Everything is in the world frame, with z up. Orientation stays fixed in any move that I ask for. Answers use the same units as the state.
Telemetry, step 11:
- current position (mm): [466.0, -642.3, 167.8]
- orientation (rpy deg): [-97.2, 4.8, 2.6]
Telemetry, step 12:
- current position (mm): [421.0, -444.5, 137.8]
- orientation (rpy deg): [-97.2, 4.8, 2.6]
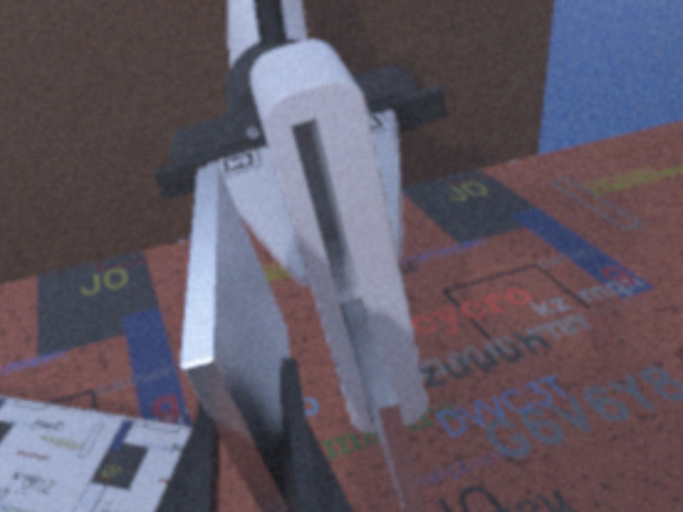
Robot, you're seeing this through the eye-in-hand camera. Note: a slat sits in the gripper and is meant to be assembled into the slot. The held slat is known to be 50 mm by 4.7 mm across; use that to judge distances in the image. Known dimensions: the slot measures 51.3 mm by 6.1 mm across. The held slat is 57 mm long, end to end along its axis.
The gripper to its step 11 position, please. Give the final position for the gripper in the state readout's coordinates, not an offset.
[466.0, -642.3, 167.8]
